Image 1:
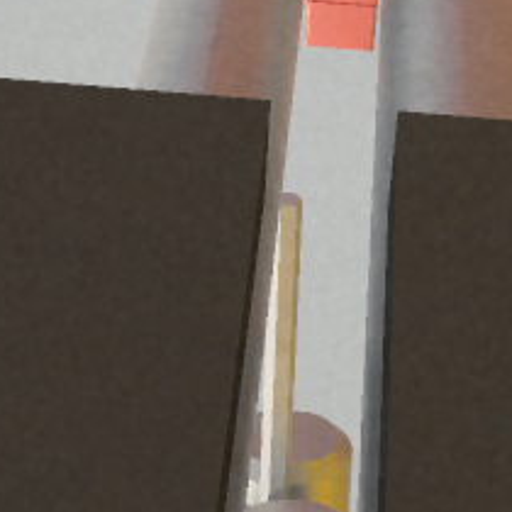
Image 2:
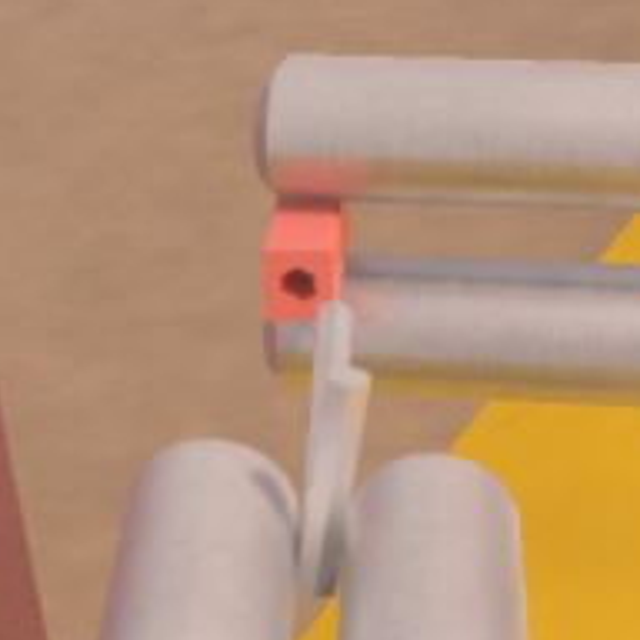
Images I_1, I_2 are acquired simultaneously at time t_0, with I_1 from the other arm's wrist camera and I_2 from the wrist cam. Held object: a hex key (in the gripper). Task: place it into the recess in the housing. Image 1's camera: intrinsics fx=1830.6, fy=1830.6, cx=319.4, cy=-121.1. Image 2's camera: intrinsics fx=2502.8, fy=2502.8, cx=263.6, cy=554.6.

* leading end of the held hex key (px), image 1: (287, 198)
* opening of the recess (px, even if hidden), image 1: (339, 34)
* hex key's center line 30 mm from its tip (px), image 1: (276, 435)
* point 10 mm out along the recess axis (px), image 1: (333, 117)
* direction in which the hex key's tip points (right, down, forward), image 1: [0.04, -0.95, -0.32]
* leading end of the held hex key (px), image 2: (334, 315)
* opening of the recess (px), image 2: (298, 285)
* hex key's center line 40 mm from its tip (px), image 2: (319, 535)
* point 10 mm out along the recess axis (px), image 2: (289, 326)
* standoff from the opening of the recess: 17.5 mm
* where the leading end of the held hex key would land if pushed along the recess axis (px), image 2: (347, 243)
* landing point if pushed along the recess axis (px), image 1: (297, 51)
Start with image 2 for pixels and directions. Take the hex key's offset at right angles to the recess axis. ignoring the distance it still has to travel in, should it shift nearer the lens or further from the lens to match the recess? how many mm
further from the lens, 5.2 mm
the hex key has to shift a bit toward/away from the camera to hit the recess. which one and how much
away, 5.2 mm
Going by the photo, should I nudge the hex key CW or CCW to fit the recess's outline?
Nudge it 11° CCW.
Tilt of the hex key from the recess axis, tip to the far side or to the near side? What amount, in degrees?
near side, 1°
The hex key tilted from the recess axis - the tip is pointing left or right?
left
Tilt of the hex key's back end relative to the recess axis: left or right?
right
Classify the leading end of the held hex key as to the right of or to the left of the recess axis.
right
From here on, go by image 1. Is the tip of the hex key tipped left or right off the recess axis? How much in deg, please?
left, 1°
